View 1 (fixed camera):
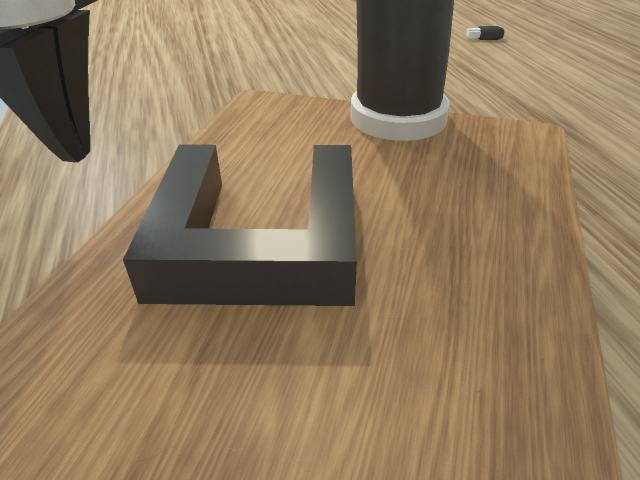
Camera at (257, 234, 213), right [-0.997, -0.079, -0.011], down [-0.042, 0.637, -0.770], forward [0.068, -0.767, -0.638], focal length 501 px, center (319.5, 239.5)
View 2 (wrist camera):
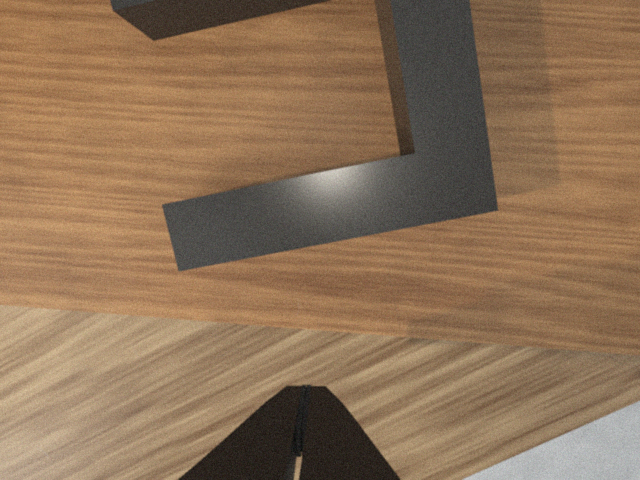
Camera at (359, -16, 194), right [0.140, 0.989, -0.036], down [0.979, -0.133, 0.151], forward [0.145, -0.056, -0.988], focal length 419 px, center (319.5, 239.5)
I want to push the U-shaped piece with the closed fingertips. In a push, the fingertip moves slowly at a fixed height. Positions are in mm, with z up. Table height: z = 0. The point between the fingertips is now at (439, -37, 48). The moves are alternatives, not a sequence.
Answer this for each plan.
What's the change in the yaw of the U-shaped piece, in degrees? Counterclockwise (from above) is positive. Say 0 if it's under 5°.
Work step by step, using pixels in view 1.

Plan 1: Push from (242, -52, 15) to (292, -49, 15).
Center of mass: (254, 226)
Path: (377, 197) to (304, 197)
Looking along the push, its line passes 36 mm right of the center of mass.
Pushing on the right turns it counterclockwise.
Answer: 10

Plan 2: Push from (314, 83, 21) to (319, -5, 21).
Center of mass: (254, 226)
Path: (231, 342) to (254, 228)
Looking along the push, its line passes 1 mm right of the center of mass.
That leaves almost no lever to turn it.
Answer: 0

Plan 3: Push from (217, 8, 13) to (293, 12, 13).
Center of mass: (254, 226)
Path: (419, 259) to (292, 258)
Looking along the push, its line passes 26 mm left of the center of mass.
Pushing on the left turns it clockwise.
Answer: -14

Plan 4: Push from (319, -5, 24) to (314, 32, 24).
Center of mass: (254, 226)
Path: (253, 224) to (250, 265)
Looking along the push, its line passes 1 mm left of the center of mass.
That leaves almost no lever to turn it.
Answer: 0
